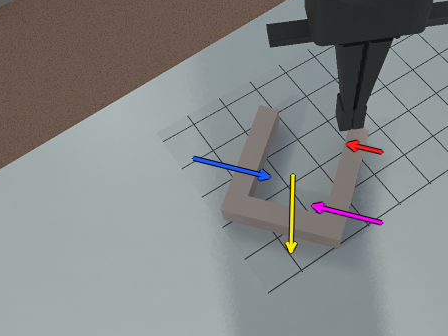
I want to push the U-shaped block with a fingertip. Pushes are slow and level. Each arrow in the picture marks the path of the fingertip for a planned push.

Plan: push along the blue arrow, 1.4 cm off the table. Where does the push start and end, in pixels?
From (194, 158) to (268, 176)

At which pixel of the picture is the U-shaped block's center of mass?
(294, 184)

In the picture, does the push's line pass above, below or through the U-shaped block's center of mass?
Through it

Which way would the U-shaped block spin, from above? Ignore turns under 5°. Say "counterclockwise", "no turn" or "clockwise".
no turn
